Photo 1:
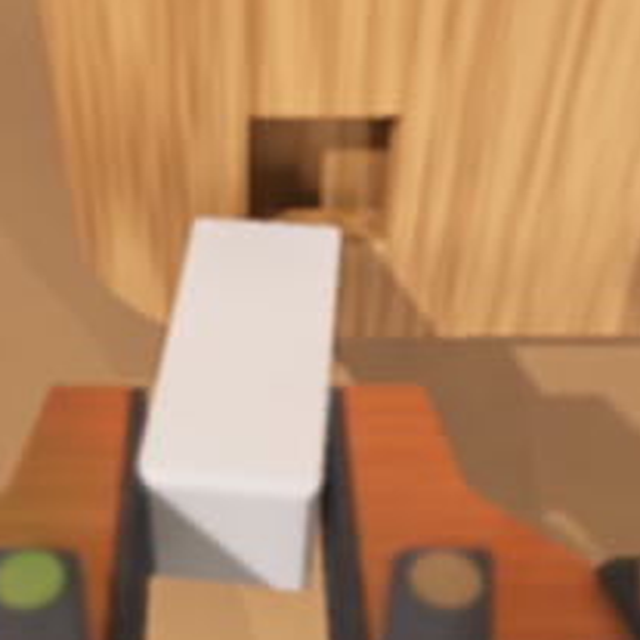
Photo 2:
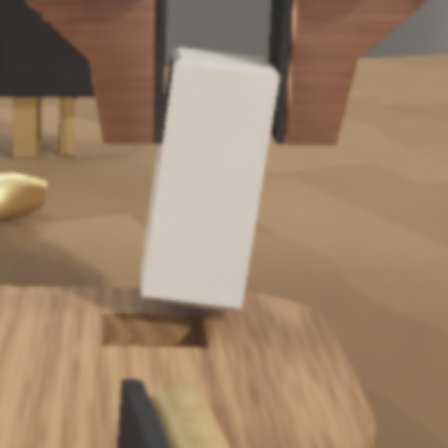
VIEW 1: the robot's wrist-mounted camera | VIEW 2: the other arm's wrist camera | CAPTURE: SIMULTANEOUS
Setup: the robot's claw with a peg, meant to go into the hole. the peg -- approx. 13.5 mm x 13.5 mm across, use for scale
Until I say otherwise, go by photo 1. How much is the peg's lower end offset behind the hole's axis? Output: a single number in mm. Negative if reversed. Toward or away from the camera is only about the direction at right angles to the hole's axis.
8.7
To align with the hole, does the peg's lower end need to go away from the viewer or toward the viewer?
toward
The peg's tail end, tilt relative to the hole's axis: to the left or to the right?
left
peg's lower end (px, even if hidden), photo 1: [266, 275]
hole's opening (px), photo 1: [321, 182]
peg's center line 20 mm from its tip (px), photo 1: [245, 420]
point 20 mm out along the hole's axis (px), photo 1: [334, 319]
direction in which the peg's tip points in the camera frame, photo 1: [0.11, -0.73, 0.68]
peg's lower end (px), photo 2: [188, 293]
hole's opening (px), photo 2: [153, 329]
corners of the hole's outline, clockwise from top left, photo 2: [102, 313], [202, 314], [208, 347], [101, 345]
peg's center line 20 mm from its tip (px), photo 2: [209, 153]
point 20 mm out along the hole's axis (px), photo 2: [157, 184]
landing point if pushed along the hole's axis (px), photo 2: [188, 309]
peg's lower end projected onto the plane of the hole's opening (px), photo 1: [266, 260]
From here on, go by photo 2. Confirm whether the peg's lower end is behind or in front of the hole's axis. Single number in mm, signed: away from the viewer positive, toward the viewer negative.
9.4
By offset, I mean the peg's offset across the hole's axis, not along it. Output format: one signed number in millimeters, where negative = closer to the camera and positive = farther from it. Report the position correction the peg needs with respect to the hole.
-9.4
